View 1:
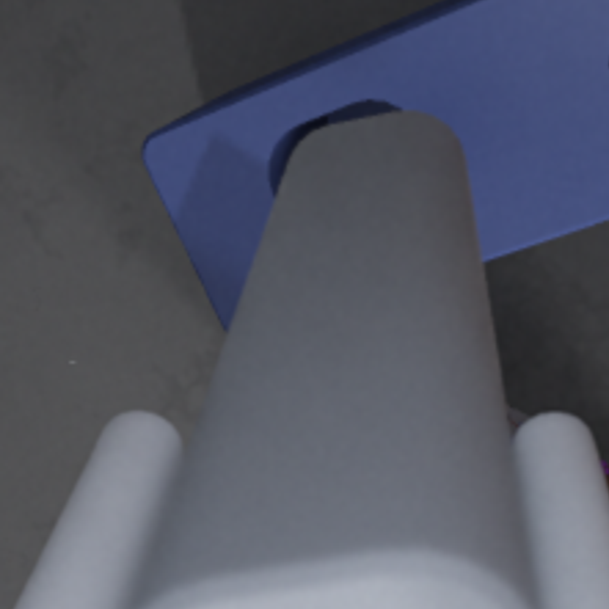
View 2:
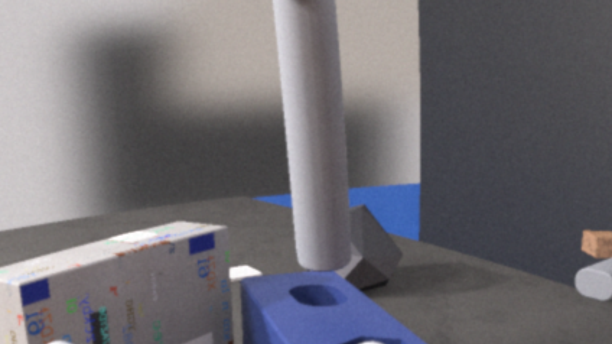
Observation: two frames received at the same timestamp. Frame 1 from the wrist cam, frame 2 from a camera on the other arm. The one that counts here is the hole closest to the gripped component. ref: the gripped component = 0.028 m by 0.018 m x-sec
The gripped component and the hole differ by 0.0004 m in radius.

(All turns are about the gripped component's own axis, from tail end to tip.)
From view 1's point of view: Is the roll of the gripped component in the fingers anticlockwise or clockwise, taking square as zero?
Anticlockwise
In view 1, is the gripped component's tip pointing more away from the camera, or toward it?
Away
